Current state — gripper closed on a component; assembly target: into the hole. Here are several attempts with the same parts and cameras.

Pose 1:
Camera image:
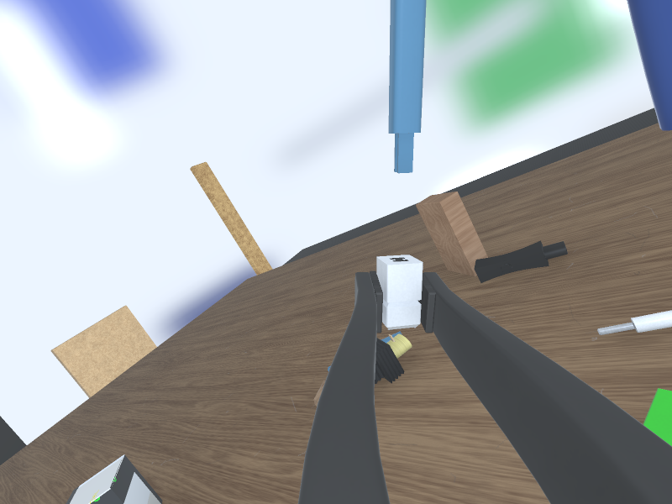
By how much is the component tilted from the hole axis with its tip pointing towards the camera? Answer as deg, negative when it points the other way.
-6

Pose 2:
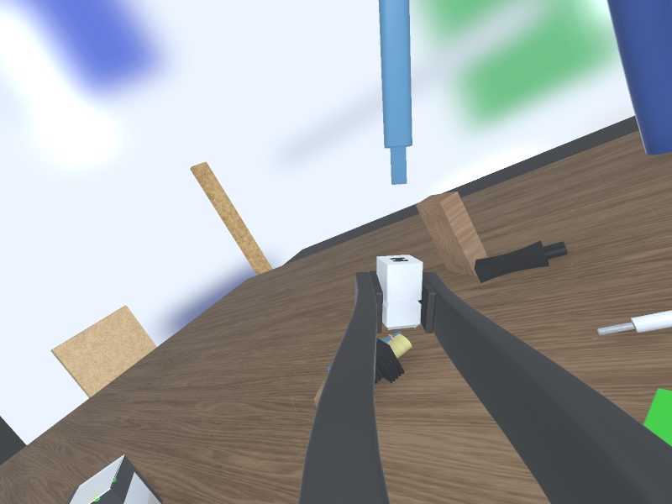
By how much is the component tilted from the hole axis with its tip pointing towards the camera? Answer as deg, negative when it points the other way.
-1

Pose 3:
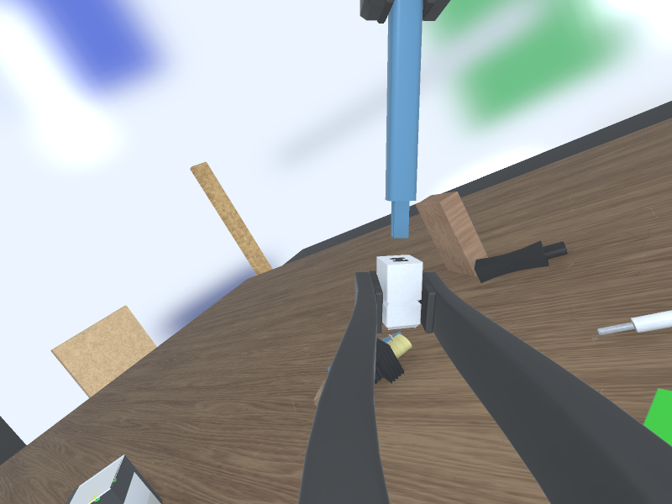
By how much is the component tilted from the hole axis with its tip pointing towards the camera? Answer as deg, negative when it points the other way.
0

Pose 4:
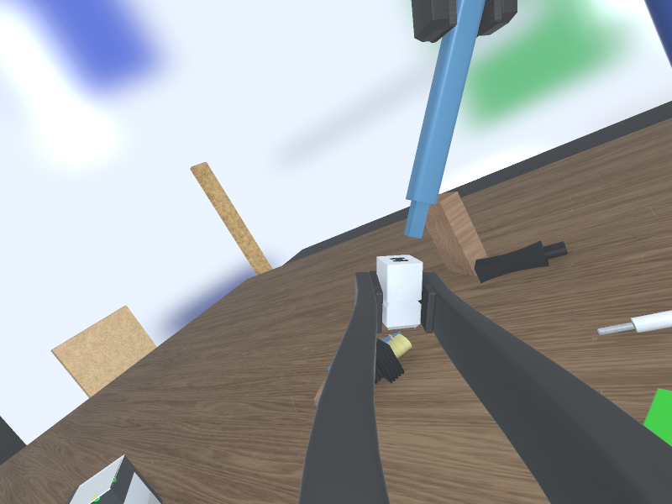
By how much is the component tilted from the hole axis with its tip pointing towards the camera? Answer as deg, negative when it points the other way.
5

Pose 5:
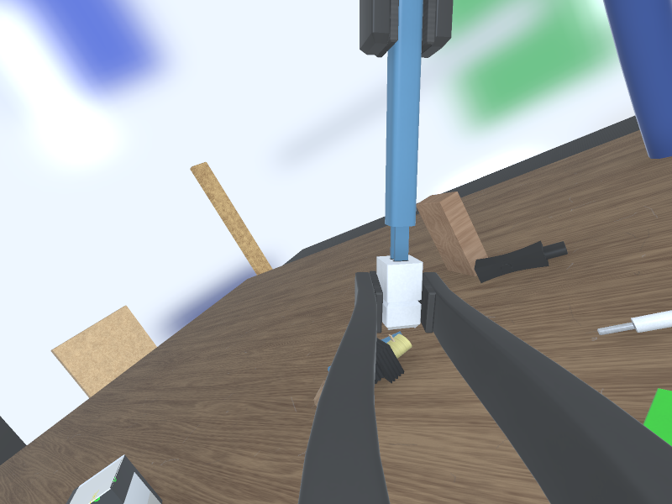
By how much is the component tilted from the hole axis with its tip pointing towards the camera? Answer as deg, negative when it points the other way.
0

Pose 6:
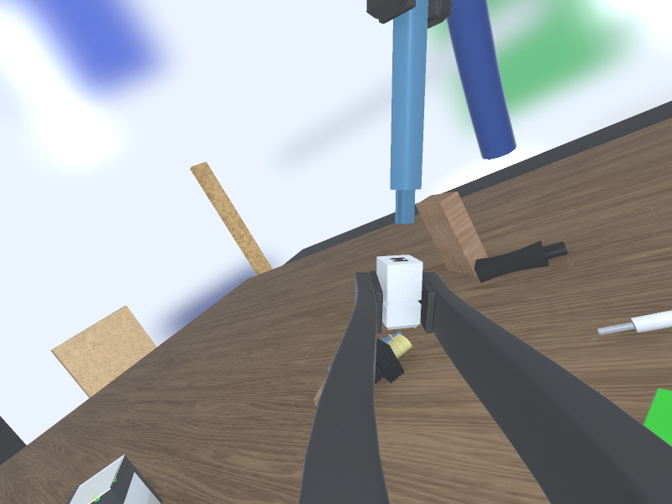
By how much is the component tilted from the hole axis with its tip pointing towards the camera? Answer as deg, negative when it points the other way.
0

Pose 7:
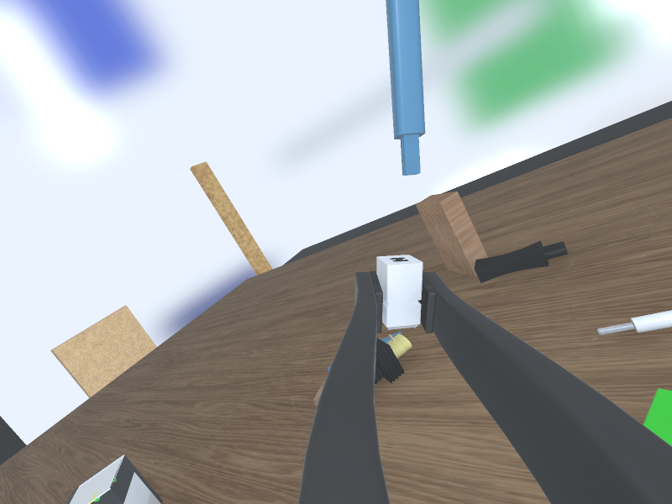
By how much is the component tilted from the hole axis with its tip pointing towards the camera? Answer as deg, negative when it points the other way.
3

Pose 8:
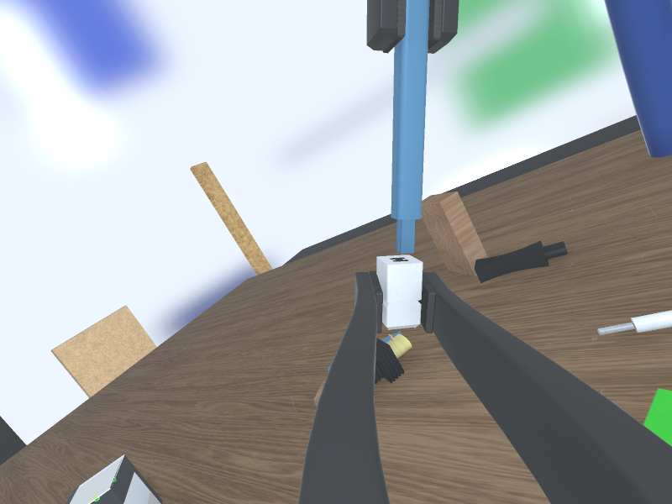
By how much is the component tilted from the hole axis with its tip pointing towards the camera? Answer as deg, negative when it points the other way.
0
